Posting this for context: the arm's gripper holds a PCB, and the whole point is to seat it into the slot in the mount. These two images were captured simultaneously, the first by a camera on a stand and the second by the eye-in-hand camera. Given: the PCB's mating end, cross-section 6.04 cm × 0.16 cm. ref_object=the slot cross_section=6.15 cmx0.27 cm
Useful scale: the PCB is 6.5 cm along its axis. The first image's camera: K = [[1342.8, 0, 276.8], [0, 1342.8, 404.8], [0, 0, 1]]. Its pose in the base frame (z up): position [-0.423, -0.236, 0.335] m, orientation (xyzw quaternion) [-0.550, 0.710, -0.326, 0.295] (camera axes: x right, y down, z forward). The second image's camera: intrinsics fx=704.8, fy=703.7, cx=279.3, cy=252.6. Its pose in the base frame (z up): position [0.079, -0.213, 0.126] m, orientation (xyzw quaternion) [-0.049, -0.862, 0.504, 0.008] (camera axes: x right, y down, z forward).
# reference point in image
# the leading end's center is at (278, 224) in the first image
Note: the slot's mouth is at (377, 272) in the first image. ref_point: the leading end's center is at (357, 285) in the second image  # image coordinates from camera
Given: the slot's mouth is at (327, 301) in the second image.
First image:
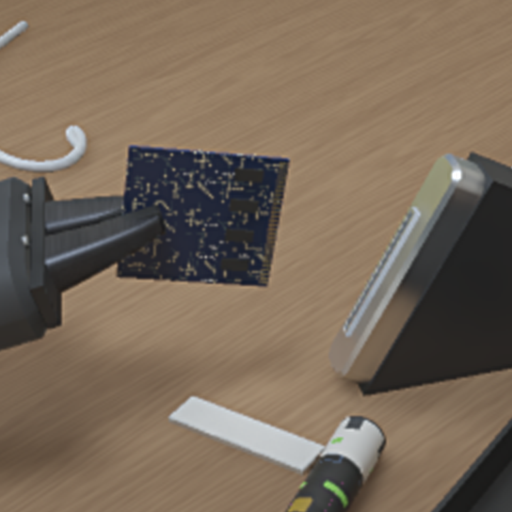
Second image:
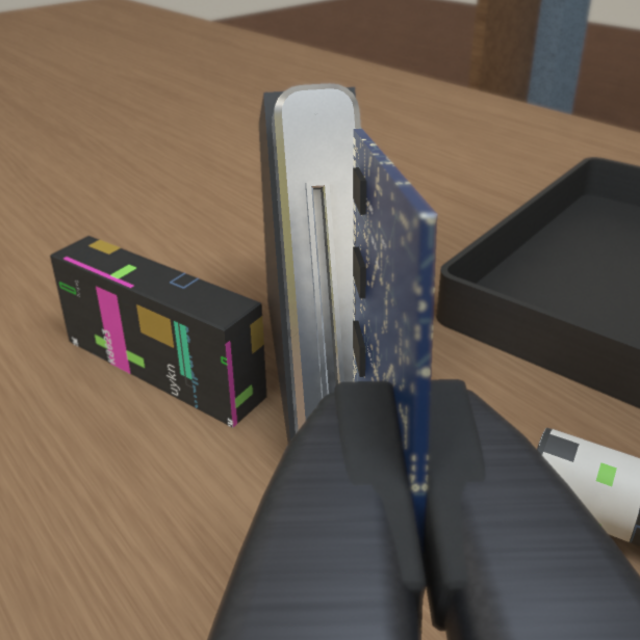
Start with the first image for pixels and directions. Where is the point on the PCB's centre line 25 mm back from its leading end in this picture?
(218, 220)
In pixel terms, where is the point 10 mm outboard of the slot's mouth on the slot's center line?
(357, 265)
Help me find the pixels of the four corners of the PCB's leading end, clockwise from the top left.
(289, 160), (289, 162), (267, 285), (267, 283)
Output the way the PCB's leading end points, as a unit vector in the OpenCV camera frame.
[0.98, 0.04, 0.20]
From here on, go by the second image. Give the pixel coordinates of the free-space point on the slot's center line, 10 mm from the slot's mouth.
(332, 303)
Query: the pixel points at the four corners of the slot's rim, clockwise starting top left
(313, 187), (323, 186), (341, 416), (330, 417)
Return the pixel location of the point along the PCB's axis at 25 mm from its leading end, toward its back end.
(373, 338)
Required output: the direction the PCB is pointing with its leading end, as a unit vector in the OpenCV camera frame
[0.00, -0.29, 0.96]
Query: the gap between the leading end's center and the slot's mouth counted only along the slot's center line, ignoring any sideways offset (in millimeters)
52.1
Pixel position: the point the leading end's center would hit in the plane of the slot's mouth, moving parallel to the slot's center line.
(323, 279)
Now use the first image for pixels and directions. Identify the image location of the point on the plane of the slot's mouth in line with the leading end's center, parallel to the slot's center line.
(383, 260)
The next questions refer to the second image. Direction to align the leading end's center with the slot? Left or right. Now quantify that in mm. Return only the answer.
0.9 mm right
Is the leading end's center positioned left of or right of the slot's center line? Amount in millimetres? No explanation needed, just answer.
0.9 mm left
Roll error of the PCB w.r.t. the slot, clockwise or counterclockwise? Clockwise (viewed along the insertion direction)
clockwise
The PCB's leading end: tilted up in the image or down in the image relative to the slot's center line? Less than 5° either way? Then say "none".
up
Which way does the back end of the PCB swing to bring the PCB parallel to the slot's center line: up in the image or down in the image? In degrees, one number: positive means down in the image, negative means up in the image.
-18
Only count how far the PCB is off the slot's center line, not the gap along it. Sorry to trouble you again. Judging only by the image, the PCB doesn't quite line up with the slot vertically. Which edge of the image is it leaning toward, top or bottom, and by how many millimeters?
Top, 6.0 mm
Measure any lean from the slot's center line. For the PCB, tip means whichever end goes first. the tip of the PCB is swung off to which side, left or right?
right
